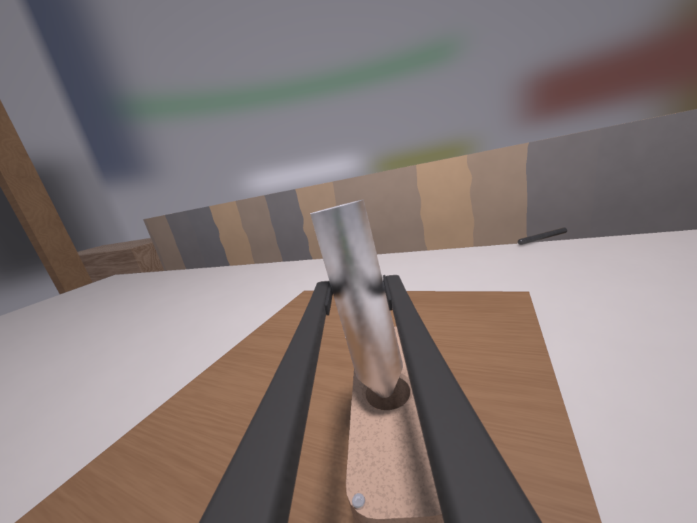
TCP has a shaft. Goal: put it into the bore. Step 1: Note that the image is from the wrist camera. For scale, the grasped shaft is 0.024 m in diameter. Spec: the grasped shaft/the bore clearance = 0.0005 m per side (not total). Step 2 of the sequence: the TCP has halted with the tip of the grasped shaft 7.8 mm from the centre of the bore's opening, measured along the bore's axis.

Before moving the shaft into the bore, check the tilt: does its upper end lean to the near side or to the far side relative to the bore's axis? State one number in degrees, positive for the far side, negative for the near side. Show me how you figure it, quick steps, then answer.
Tip at (385, 392)
50 mm back along its center line: (361, 302)
If it were straight, that would be at (368, 304)
The difference has a component of 3.6 px to the far side
At about 0.96 px/mm, that's 3.6 / 0.96 = 3.8 mm
Its upper end leans asin(3.8 / 50) = 4° that way, so its tip points to the near side
Answer: 4
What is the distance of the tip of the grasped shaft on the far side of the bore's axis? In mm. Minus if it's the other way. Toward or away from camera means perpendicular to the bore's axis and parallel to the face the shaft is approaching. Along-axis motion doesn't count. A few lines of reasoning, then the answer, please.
Tip at (385, 392), bore at (387, 389)
Gap along the axis ≈ 7.8 mm
Pushed straight in, it lands at (387, 404)
Its miss has a component of 15.1 px to the near side
Scale that way ≈ 1.45 px/mm
Offset = 15.1 / 1.45 = 10.4 mm
Answer: -10.4
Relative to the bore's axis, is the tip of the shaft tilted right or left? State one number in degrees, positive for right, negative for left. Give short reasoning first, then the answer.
Tip at (385, 392)
50 mm back along its center line: (361, 302)
If it were straight, that would be at (368, 304)
The difference has a component of 6.2 px left
At about 2.16 px/mm, that's 6.2 / 2.16 = 2.9 mm
Its upper end leans asin(2.9 / 50) = 3° that way, so its tip points right
Answer: 3
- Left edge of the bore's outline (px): (365, 392)
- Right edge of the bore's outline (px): (409, 385)
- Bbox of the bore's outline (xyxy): [365, 373, 410, 407]
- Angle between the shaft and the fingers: 96°
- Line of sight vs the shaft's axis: 51°
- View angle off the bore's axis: 48°
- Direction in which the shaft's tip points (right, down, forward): [0.25, 0.94, 0.22]
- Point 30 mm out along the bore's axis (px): (378, 342)
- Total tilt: 5°
